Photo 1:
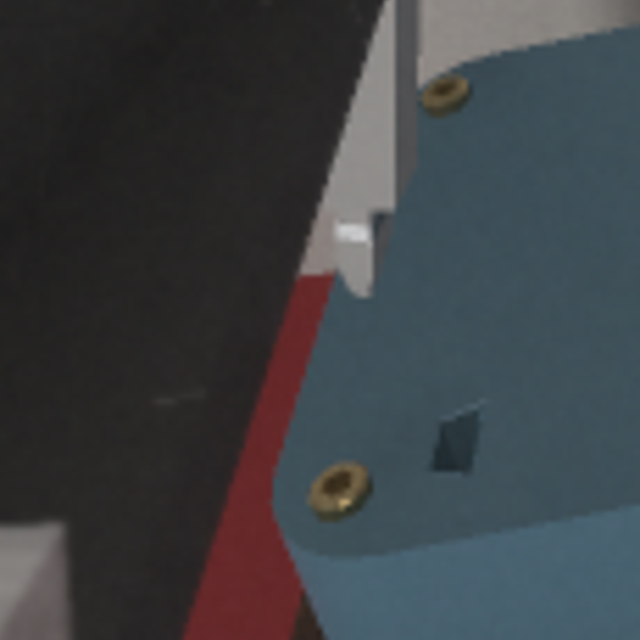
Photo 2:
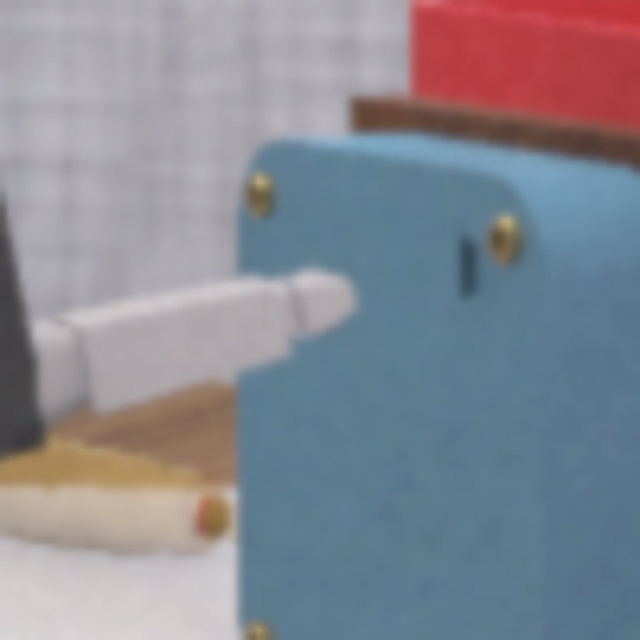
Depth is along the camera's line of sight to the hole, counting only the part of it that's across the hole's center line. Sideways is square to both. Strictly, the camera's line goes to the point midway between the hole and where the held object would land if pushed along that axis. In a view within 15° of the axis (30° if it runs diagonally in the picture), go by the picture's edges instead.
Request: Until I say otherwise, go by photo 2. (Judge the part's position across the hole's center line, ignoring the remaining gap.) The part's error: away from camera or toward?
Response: Toward the camera.

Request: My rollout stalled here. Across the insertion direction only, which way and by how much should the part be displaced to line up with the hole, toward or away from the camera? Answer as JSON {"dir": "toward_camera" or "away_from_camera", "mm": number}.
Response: {"dir": "away_from_camera", "mm": 3}

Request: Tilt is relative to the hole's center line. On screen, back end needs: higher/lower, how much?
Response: Higher, 12°

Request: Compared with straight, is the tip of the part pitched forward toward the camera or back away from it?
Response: The tip is pitched forward toward the camera.

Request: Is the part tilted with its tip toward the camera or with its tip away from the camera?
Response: It's tilted 14° with its tip toward the camera.

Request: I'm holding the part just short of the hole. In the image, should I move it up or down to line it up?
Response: up

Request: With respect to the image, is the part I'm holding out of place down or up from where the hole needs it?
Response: down
